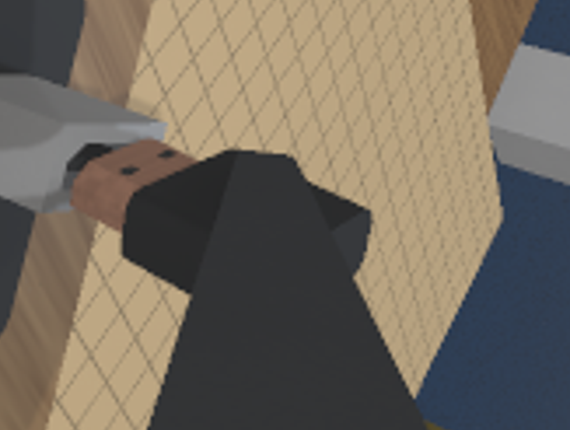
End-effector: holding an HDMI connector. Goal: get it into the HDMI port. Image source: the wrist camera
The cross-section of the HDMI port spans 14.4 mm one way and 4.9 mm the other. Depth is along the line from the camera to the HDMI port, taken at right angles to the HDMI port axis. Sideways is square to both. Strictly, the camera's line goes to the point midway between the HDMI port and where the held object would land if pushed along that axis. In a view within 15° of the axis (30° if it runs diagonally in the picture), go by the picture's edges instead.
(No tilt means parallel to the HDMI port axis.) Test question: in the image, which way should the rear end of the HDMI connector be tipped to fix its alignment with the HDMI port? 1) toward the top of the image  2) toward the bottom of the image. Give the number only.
1
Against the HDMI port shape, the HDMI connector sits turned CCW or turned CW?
CCW
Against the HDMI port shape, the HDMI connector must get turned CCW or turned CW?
CW
